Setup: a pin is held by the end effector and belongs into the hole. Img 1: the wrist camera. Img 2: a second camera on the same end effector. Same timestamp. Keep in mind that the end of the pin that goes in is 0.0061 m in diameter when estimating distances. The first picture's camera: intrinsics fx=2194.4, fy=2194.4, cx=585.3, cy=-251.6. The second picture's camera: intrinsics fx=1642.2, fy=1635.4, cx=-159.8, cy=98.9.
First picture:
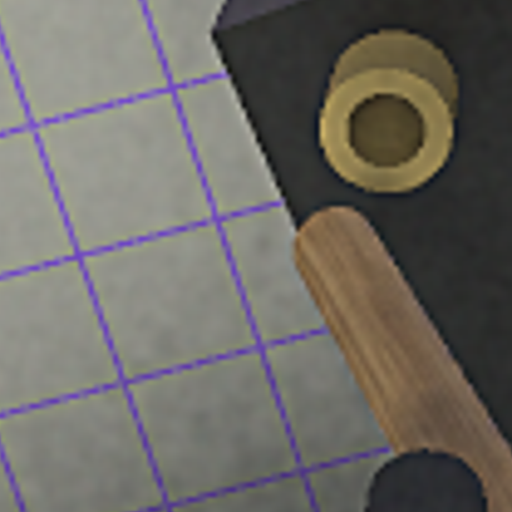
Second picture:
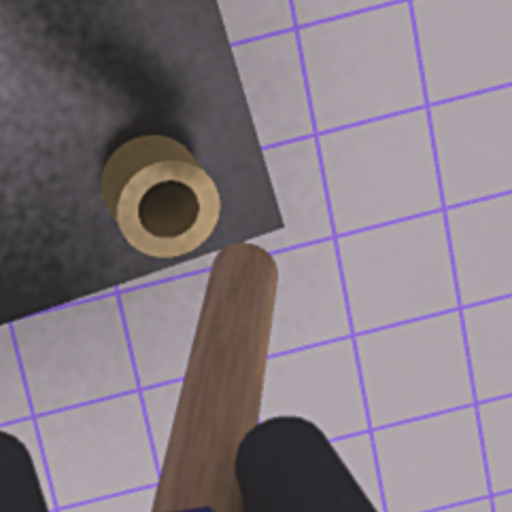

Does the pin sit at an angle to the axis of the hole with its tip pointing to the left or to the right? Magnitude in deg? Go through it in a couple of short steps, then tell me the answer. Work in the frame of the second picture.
Tip at (244, 273)
30 mm back along its center line: (218, 409)
If it were straight, that would be at (355, 423)
The difference has a component of 130.6 px to the left
At about 12.95 px/mm, that's 130.6 / 12.95 = 10.1 mm
Its rear end leans asin(10.1 / 30) = 20° that way, so its tip points to the right
Final answer: right, 20°

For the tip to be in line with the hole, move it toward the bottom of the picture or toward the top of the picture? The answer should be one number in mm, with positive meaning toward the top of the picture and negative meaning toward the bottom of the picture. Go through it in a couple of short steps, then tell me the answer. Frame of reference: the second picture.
Tip at (244, 273), hole at (168, 209)
Gap along the axis ≈ 19.7 mm
Pushed straight in, it lands at (191, 201)
Its miss has a component of 7.3 px toward the top of the picture
Scale that way ≈ 8.95 px/mm
Offset = 7.3 / 8.95 = 0.8 mm
Final answer: -0.8

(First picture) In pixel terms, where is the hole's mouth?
(386, 130)

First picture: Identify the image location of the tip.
(333, 246)

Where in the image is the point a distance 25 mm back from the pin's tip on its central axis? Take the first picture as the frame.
(429, 414)

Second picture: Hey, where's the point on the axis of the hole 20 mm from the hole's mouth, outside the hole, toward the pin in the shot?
(219, 283)

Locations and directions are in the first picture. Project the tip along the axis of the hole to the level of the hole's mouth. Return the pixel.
(357, 140)
